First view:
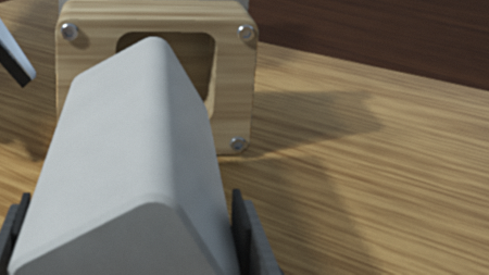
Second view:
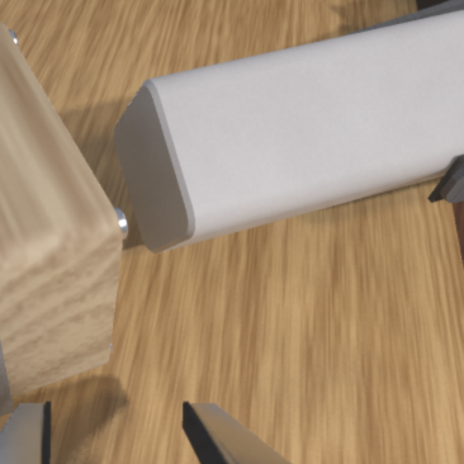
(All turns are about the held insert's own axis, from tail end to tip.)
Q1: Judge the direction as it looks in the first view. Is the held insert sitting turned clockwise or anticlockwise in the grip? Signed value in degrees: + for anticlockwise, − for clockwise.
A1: 30
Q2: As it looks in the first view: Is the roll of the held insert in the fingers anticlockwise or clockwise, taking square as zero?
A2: anticlockwise
